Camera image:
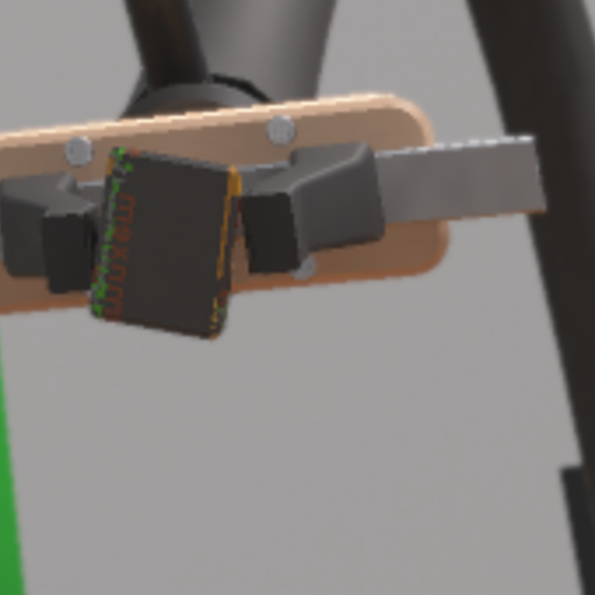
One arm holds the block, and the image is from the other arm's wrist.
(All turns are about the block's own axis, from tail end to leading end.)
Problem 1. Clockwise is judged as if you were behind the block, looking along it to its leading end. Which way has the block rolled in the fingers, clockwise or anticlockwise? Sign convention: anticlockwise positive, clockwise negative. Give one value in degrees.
+15

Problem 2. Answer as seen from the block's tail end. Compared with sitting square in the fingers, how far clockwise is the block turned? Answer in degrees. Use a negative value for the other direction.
-15
